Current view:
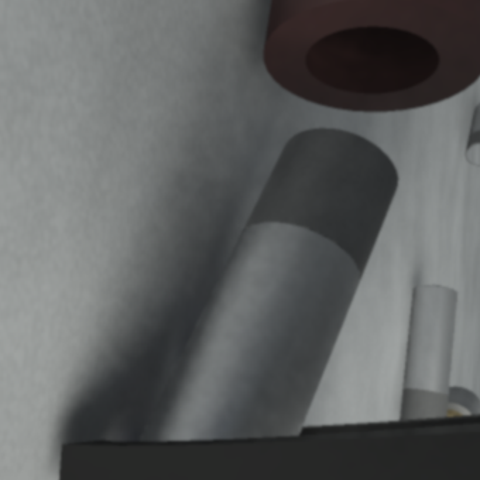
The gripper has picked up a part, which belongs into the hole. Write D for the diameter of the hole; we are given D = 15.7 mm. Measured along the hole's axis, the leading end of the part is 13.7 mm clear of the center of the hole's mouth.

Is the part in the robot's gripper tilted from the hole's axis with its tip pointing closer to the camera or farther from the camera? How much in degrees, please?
17 degrees farther
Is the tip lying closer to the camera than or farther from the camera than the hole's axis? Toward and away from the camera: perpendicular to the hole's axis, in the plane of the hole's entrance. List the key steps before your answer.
Tip at [339, 168], hole at [370, 62]
Gap along the axis ≈ 13.7 mm
Pushed straight in, it lands at [352, 66]
Its miss has a component of 4.3 px farther from the camera
Scale that way ≈ 4.24 px/mm
Offset = 4.3 / 4.24 = 1.0 mm
=> farther
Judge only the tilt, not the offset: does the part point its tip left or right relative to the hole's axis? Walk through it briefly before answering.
Tip at [339, 168]
30 mm back along its center line: [245, 378]
If it were straight, that would be at [307, 414]
The difference has a component of 61.9 px left
At about 9.36 px/mm, that's 61.9 / 9.36 = 6.6 mm
Its tail end leans asin(6.6 / 30) = 13° that way, so its tip points right
=> right
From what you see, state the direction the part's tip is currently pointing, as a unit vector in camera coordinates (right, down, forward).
[0.45, -0.80, 0.39]
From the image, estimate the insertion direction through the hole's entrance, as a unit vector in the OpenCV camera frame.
[0.18, -0.96, 0.20]
